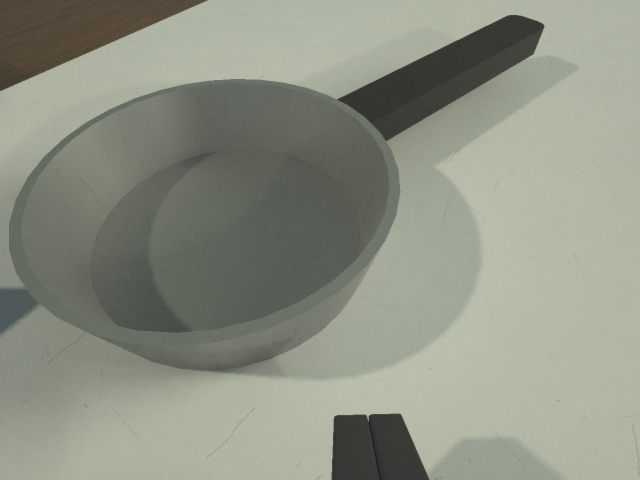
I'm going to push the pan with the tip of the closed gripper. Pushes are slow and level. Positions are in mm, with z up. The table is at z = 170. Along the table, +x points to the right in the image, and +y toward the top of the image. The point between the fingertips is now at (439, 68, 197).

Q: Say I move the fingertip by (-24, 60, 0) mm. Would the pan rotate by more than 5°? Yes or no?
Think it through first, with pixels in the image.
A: The push goes from (367, 445) to (276, 236).
In the image, it goes mostly up.
The center of mass is at (257, 198). Projected to the push's height, it's at (251, 168).
The push's line passes through the center of mass.
Pushing up, through the center of mass, slides it with almost no turn.
Answer: No

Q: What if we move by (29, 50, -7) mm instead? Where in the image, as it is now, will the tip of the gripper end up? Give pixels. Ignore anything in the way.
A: (446, 272)

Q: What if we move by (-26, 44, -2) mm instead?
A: (264, 283)
